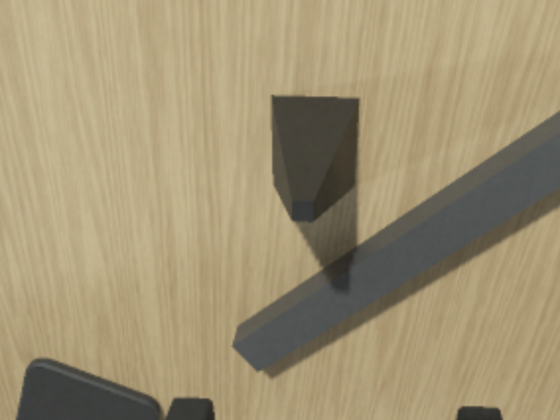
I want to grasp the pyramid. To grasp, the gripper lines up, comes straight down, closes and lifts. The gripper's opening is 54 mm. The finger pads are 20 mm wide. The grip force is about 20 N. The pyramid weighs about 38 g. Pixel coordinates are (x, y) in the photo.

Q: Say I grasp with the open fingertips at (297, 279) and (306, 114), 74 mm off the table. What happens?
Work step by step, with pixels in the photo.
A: Way in: clear.
The fingers overlap it by 5 mm from their tips.
Width at the pads: 8 mm
Once gripped, the pads press on it about 10° from head-on.
Weight: about 38 g
Center of mass: (311, 159), 0 mm horizontally from the middle of where it's gripped
The pads can hold that.
Answer: It's held firmly, and lifts cleanly.
